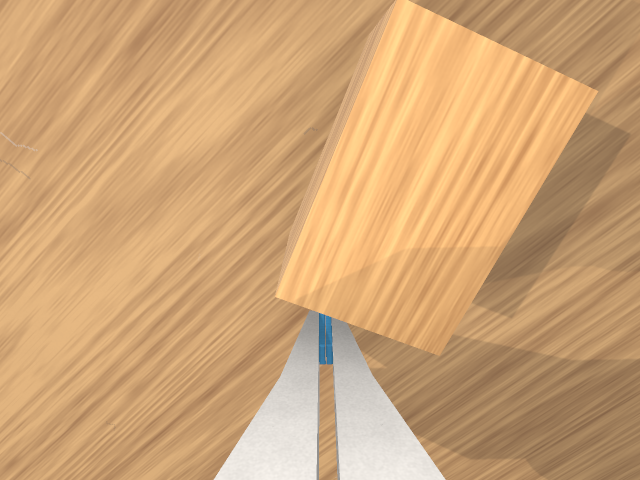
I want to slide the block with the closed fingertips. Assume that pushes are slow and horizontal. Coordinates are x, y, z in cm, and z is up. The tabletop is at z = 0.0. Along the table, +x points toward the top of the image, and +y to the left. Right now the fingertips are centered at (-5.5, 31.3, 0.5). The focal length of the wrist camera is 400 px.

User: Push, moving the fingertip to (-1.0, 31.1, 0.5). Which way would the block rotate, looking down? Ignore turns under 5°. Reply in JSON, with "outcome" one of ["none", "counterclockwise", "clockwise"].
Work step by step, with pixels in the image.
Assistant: The push goes from (325, 317) to (333, 209).
In the image, it goes mostly up.
The center of mass is at (401, 181). Projected to the push's height, it's at (389, 169).
The push's line passes left of the center of mass.
Pushing up, left of the center of mass, turns it clockwise.
Answer: {"outcome": "clockwise"}
